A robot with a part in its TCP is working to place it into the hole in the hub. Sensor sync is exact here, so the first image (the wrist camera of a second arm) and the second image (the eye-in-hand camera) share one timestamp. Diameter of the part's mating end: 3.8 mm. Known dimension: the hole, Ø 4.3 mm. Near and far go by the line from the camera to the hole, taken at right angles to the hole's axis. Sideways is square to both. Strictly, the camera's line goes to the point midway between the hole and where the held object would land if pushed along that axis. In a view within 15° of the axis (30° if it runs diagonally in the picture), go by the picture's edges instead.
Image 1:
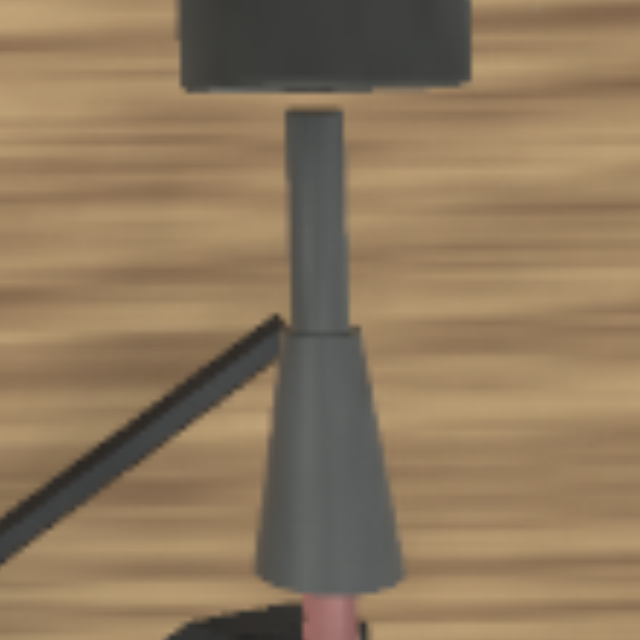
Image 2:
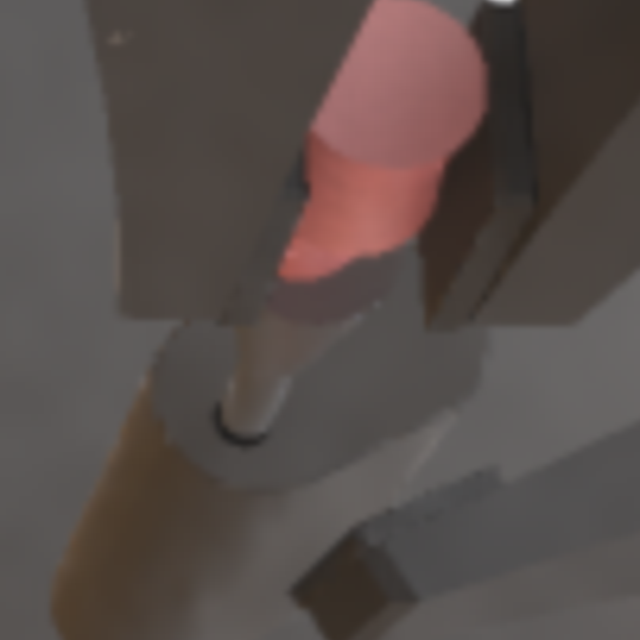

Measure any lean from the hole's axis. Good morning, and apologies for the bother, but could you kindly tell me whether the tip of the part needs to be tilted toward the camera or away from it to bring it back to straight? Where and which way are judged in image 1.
Away
